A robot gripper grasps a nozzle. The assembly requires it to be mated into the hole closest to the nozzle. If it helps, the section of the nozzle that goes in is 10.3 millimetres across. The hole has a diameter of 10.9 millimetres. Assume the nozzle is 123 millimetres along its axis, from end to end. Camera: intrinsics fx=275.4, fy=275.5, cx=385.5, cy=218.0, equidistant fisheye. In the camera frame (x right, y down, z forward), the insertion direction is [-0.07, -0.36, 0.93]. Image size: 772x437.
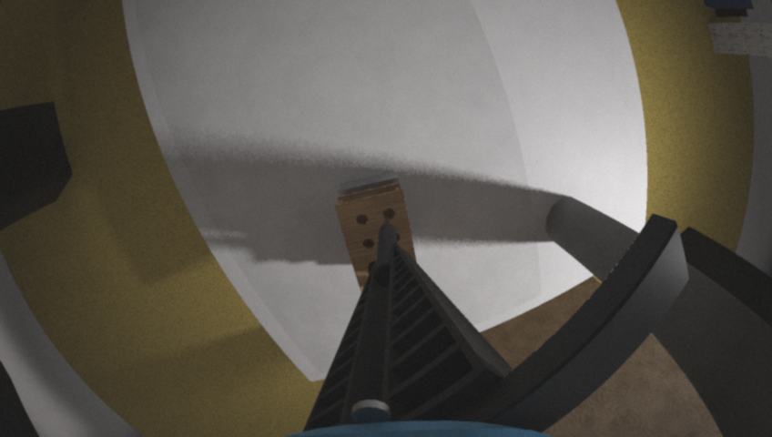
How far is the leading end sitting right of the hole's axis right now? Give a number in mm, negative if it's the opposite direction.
-2.2
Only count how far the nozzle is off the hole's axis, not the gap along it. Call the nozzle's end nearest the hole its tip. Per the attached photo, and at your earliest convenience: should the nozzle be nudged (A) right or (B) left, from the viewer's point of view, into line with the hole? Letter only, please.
A
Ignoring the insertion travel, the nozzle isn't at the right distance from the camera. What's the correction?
Bring it closer to the camera.
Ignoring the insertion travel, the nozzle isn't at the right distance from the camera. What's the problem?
It's too far from the camera.
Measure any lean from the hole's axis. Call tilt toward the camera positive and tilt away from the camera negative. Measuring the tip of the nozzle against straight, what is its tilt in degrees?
-8°
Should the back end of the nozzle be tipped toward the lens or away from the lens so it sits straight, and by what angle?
Away from the lens, 8°
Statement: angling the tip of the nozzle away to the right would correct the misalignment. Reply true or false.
false
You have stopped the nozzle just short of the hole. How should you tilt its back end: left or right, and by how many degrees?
Right, 2°
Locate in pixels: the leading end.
(387, 217)
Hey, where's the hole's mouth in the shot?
(389, 213)
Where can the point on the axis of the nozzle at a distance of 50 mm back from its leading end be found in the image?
(387, 233)
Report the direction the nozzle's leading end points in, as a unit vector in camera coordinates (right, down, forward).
[0.00, -0.23, 0.97]
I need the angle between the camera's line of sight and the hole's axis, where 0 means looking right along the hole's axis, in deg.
20°
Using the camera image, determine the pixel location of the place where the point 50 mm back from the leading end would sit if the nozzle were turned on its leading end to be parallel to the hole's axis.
(392, 241)
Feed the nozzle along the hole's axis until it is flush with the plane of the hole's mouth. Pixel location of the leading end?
(387, 217)
